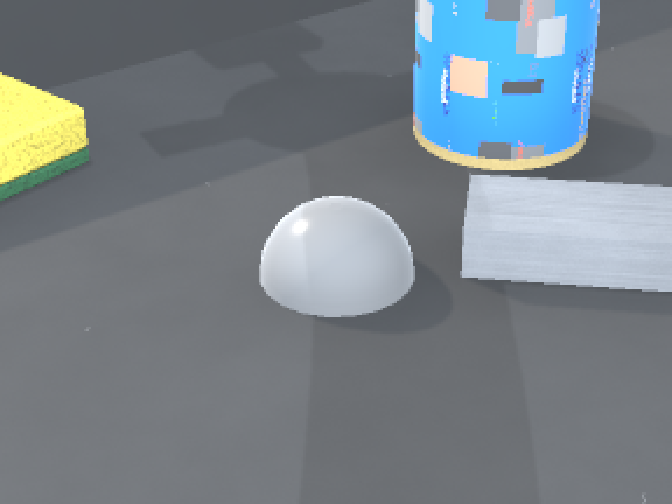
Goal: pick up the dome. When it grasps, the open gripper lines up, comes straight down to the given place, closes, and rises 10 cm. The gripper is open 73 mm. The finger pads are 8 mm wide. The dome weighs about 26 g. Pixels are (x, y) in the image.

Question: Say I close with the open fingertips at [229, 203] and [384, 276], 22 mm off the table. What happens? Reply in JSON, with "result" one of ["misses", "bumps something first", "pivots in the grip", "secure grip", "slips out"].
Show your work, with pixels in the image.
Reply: Way in: clear.
The fingers overlap it by 3 mm from their tips.
They meet a corner or a slope.
That's too steep for friction to hold.
Answer: {"result": "slips out"}
